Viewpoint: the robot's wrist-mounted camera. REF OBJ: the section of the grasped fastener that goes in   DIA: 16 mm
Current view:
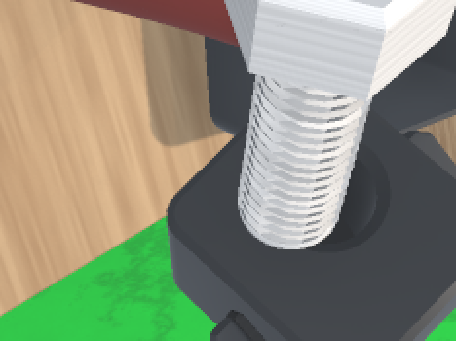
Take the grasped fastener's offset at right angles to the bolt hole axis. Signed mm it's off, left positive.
5 mm
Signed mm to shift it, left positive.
-5 mm
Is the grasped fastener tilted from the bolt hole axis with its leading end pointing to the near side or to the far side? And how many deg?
Near side, 13°
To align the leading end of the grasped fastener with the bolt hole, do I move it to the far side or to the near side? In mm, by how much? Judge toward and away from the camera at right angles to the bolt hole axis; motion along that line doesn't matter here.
Far side, 7 mm
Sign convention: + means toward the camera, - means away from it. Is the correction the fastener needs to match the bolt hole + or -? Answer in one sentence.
The correction is -.
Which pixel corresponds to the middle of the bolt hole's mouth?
(325, 191)
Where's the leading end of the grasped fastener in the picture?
(287, 207)
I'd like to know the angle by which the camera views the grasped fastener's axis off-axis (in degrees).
30°
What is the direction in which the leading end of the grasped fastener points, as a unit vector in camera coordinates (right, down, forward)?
[0.01, 0.52, 0.85]
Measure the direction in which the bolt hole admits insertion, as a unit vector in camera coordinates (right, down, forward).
[0.08, 0.33, 0.94]
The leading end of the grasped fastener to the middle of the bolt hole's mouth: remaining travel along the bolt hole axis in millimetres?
9 mm
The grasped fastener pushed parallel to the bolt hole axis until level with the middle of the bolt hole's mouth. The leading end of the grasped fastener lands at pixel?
(285, 224)
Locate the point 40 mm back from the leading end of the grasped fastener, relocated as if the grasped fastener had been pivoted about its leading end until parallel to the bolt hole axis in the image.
(303, 113)
